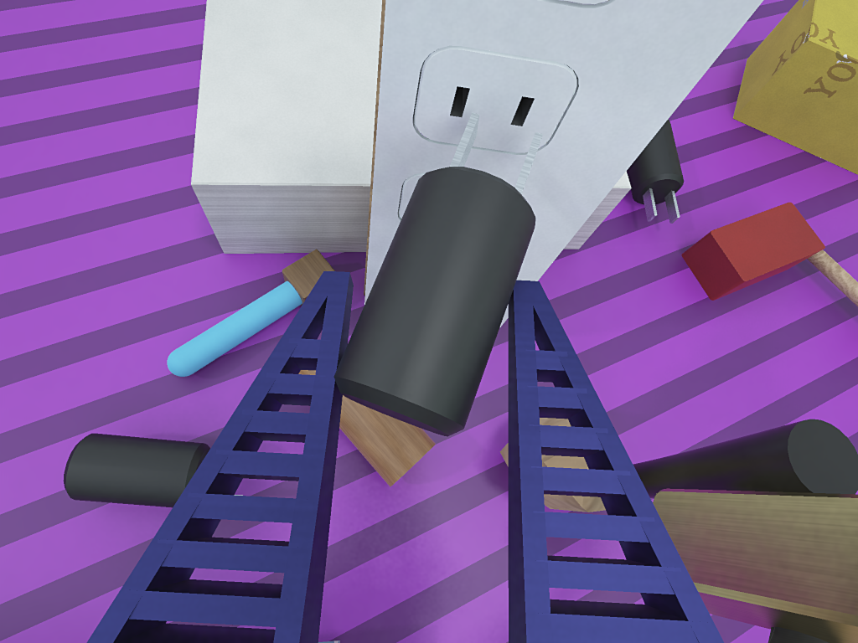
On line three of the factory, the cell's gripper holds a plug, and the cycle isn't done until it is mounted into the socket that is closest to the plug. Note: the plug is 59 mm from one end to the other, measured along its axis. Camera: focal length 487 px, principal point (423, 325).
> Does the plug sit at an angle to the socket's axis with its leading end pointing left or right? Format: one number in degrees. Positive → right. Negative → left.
+18.8

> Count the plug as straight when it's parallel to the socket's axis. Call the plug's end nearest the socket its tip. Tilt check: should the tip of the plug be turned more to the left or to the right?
left

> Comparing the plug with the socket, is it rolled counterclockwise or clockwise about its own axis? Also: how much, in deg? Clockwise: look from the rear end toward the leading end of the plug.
7.7° counterclockwise

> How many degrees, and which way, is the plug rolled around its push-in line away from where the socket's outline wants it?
7.7° counterclockwise.

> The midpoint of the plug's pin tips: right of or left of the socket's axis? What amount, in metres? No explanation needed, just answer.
0.0027 m right

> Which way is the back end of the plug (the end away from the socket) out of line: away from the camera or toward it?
Away from the camera

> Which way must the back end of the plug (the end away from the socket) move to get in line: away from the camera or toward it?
Toward it

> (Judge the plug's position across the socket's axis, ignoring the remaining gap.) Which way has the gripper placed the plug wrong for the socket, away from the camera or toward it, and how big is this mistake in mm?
Away from the camera, 2.2 mm.

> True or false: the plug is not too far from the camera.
False

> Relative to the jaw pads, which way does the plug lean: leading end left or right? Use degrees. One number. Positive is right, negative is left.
+18.0

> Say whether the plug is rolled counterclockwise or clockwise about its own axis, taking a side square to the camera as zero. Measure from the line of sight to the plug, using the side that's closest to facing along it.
Counterclockwise
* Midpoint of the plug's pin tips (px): (505, 132)
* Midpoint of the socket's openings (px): (491, 107)
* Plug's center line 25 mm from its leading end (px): (462, 241)
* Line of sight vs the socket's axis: 44.2°
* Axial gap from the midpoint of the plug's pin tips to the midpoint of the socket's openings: 0.0046 m
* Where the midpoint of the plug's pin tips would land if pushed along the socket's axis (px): (505, 114)
